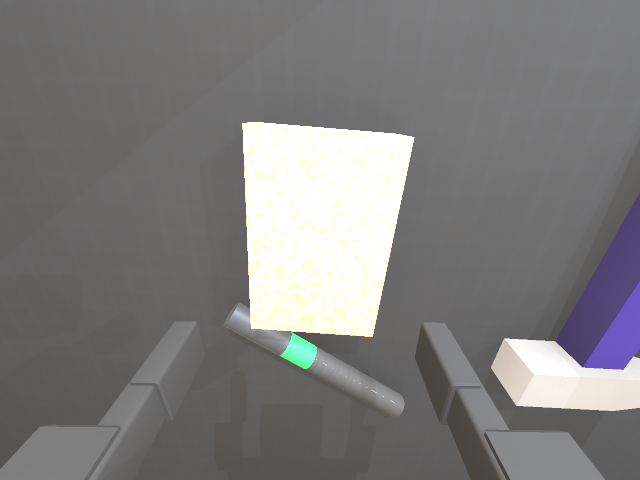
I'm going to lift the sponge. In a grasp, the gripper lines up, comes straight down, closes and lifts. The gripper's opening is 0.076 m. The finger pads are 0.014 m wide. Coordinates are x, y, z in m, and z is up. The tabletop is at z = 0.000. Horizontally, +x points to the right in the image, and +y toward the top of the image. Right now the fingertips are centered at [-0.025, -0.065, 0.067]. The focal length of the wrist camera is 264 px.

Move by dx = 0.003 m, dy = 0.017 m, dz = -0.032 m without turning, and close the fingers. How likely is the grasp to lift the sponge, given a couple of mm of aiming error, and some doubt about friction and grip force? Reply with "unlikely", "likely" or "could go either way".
unlikely

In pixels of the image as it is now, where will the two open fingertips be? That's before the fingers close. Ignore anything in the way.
[232, 254] and [407, 255]

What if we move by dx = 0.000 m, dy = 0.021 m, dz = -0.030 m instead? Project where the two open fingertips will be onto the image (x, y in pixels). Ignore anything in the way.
[222, 248] and [402, 248]

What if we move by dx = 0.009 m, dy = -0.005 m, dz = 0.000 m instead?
[230, 349] and [441, 351]

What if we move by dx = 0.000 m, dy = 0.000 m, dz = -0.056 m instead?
[245, 261] and [384, 262]

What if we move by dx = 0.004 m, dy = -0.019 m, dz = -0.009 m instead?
[229, 356] and [412, 358]
